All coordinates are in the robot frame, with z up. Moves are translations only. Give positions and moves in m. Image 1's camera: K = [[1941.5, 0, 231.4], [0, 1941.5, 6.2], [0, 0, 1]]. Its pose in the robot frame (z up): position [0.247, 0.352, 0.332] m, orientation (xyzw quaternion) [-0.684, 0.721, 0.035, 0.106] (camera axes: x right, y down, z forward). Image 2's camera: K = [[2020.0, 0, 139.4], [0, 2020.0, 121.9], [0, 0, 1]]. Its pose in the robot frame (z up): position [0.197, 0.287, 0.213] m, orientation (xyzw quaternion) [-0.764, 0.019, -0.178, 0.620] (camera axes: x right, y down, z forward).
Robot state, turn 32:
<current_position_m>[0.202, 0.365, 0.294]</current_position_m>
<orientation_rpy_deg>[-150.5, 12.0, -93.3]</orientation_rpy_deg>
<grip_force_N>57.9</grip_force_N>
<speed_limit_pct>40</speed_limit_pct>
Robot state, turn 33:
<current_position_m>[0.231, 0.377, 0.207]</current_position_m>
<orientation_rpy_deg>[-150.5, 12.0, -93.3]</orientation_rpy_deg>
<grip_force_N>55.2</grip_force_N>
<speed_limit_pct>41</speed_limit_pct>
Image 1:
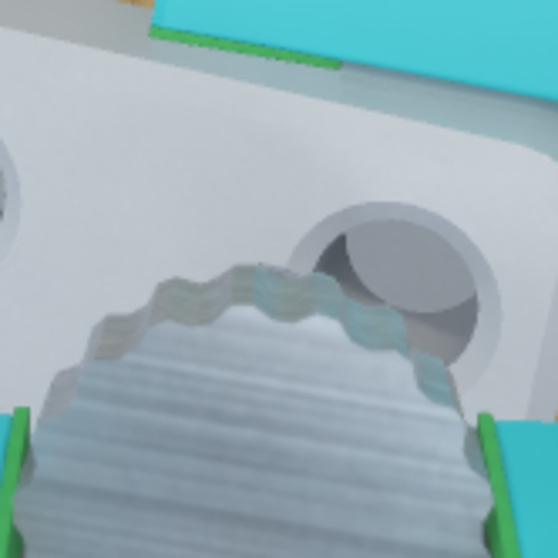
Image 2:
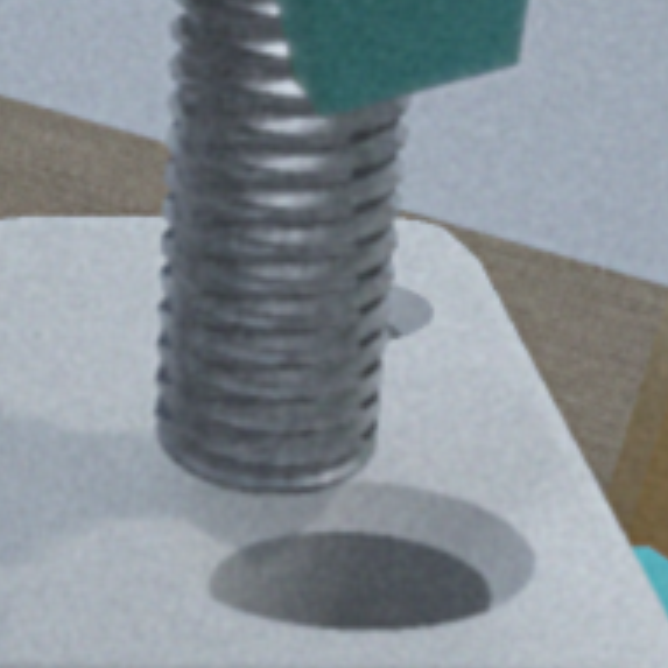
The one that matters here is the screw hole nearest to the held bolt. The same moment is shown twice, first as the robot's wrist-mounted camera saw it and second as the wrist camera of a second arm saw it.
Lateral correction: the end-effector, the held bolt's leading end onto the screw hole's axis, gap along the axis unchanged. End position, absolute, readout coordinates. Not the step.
[0.232, 0.367, 0.208]
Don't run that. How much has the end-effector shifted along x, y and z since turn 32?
[0.029, 0.012, -0.087]
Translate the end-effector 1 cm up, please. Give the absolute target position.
[0.231, 0.377, 0.217]
